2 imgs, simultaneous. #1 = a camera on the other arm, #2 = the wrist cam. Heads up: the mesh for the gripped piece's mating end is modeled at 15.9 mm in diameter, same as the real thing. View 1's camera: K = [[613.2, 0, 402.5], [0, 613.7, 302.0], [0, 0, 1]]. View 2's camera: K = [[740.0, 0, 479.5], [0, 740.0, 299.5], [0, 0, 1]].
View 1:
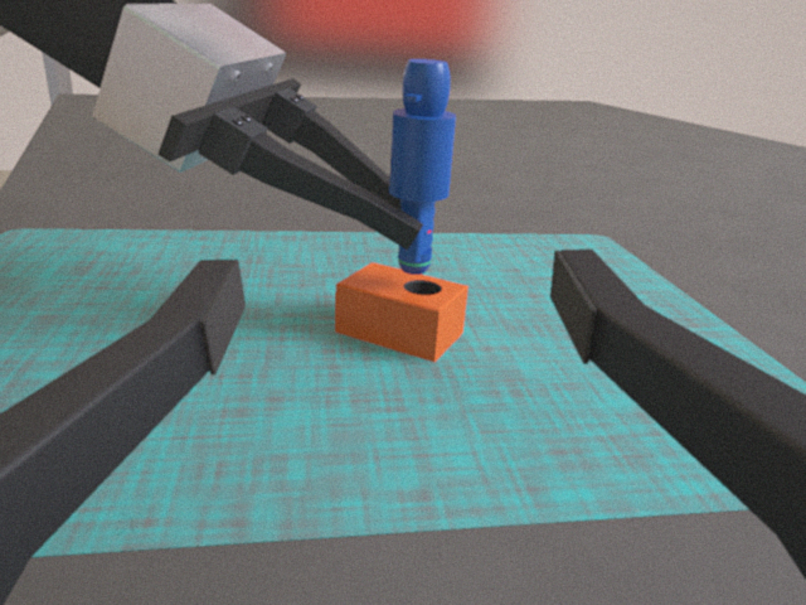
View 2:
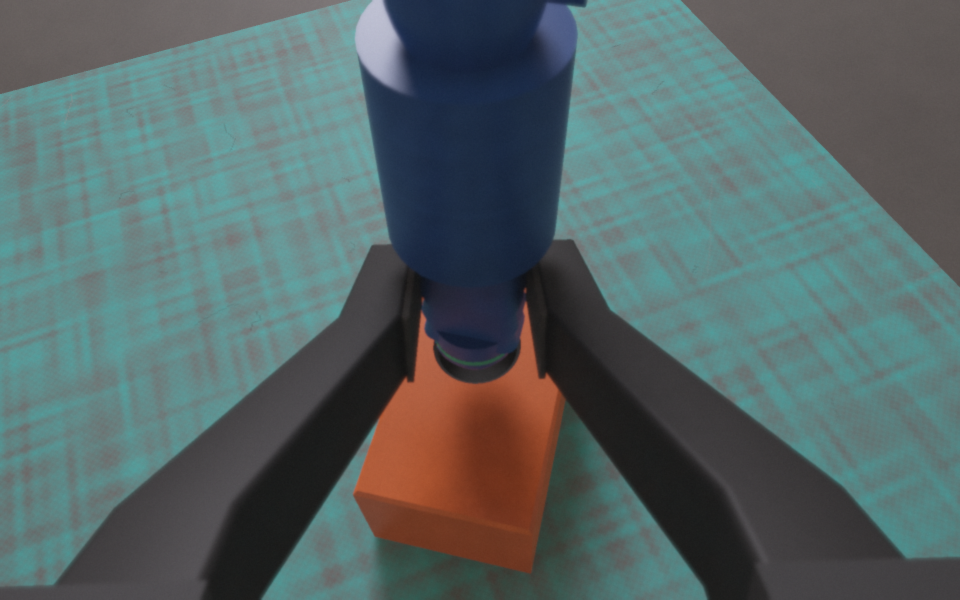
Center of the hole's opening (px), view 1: [422, 287]
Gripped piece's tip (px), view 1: [413, 269]
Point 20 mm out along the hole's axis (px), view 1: [425, 248]
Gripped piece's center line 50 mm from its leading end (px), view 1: [420, 165]
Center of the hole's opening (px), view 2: [477, 344]
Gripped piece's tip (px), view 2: [475, 343]
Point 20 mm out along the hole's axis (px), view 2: [471, 290]
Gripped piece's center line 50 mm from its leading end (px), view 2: [470, 163]
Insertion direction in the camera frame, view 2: [0.05, 0.57, 0.82]
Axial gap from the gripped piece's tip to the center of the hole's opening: 8.5 mm
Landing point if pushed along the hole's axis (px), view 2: [477, 364]
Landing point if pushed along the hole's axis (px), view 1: [412, 286]

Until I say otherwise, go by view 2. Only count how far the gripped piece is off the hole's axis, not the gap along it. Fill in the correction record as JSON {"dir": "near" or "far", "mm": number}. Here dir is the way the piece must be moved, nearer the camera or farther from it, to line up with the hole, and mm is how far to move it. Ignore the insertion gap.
{"dir": "far", "mm": 4.9}

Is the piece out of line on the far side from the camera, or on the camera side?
On the camera side, 4.9 mm.

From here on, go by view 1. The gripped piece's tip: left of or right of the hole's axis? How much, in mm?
Left, 4.9 mm

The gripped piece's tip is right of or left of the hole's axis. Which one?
Left

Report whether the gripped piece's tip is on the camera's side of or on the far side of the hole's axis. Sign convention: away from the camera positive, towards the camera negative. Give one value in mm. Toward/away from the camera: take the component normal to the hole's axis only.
0.8

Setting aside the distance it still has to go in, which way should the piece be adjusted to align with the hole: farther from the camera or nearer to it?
Nearer
